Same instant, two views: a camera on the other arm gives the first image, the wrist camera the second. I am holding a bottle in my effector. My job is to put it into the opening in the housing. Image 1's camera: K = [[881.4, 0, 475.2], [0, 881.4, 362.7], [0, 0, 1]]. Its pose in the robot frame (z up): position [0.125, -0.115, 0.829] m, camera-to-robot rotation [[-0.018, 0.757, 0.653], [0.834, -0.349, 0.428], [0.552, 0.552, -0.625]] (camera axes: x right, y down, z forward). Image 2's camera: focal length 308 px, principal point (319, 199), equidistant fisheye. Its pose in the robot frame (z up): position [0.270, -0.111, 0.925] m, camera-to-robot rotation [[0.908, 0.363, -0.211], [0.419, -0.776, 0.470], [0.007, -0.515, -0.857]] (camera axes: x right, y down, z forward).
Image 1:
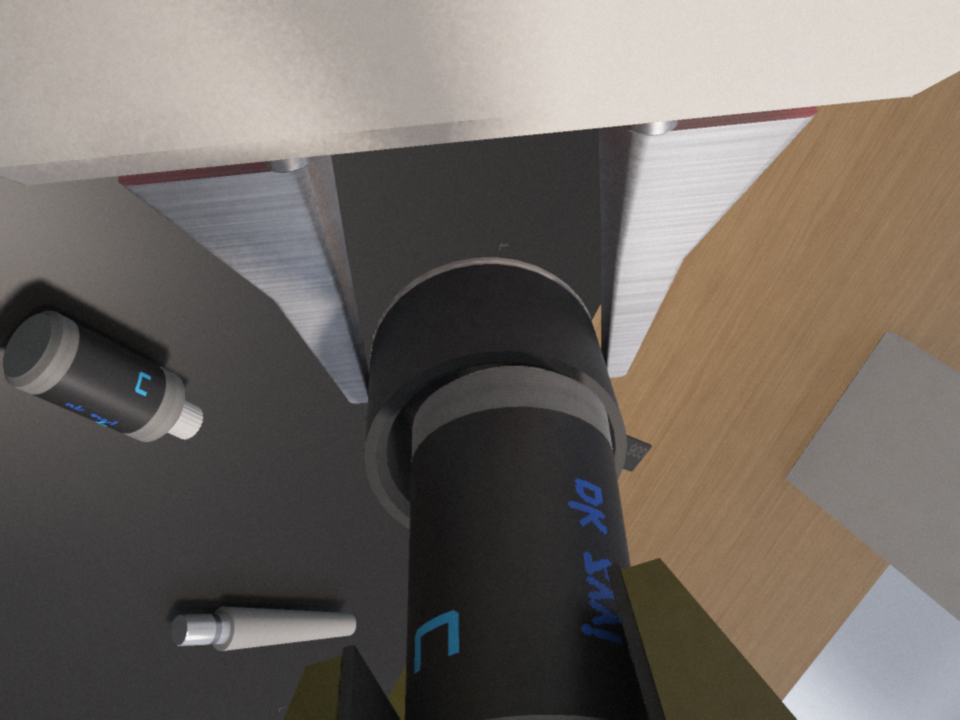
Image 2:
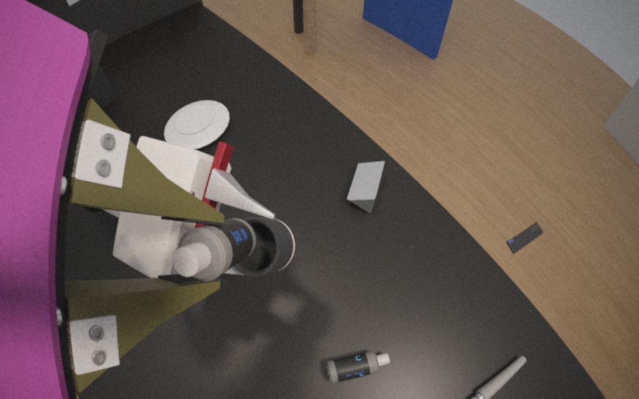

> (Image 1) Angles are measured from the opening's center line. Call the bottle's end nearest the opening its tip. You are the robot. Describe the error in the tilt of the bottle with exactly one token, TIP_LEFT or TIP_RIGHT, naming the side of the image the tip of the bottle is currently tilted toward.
TIP_RIGHT
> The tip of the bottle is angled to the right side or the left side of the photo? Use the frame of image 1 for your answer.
It is angled to the right side.
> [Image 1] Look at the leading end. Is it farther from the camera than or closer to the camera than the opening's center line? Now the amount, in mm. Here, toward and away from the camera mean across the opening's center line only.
Closer, 8.9 mm
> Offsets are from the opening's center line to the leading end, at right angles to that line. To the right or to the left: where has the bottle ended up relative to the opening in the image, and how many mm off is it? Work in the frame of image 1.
To the right, 2.3 mm
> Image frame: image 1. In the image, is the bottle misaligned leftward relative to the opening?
No
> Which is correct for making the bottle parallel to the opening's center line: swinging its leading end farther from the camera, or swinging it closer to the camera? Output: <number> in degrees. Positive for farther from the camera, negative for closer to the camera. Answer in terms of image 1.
14
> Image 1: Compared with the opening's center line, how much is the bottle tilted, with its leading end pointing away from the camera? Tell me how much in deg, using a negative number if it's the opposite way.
-14
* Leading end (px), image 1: (509, 417)
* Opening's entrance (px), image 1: (496, 458)
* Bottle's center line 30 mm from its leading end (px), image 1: (524, 659)
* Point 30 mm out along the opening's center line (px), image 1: (520, 654)
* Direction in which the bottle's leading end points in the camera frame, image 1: [-0.03, -0.76, 0.65]
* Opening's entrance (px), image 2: (251, 246)
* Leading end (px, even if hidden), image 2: (237, 238)
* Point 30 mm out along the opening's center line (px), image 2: (221, 249)
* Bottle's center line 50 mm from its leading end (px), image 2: (198, 256)
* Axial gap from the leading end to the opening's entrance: 2.8 mm
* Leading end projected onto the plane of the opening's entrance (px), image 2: (239, 238)
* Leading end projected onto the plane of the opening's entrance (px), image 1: (507, 403)
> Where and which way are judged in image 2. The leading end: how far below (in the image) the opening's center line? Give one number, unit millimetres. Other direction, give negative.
-5.2
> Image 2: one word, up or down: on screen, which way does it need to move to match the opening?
down
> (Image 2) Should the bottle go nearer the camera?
Yes
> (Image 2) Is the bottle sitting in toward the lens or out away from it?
out
